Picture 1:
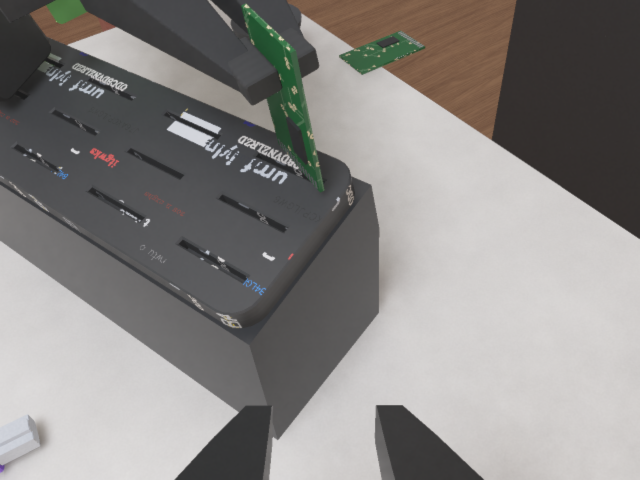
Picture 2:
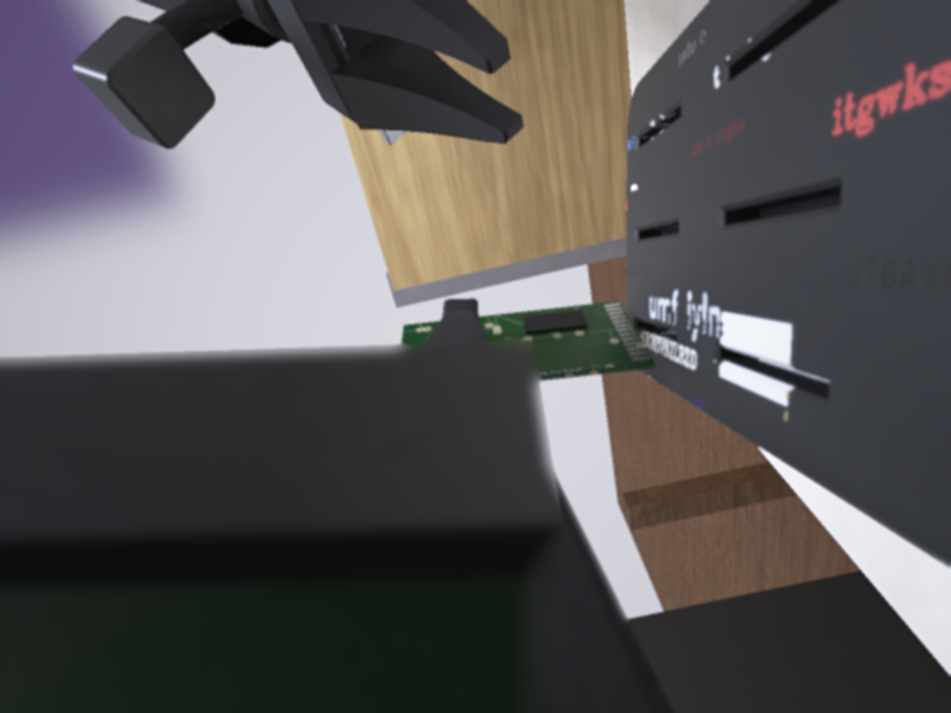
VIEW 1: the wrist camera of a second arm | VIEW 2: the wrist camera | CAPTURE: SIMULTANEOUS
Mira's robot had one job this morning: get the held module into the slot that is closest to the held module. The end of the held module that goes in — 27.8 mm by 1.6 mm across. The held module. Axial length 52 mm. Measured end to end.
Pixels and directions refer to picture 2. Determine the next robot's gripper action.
Tilt the held module's rear end 4° toward the top of the picture, pivoting on its tip. Turn it 23° anticlockwise, as seen from its rear end. Move the held module 5.2 mm toward the viewer. Then guide it straight in.
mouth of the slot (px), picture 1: [288, 167]
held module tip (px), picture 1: [300, 166]
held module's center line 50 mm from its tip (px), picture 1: [268, 34]
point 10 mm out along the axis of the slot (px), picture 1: [281, 147]
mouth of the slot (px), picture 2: [652, 330]
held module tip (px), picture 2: [635, 331]
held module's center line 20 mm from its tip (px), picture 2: [545, 341]
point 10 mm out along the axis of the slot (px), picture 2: [605, 331]
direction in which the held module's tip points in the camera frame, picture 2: [0.99, -0.11, -0.02]
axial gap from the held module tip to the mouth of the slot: 2.3 mm
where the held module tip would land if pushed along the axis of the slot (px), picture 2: [645, 331]
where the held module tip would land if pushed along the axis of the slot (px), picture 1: [302, 171]
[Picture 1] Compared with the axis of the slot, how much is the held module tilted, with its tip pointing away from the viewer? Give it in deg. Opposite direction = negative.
-3
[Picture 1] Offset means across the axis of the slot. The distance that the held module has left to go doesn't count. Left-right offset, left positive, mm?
-3.8 mm
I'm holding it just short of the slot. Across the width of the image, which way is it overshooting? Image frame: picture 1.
To the right.
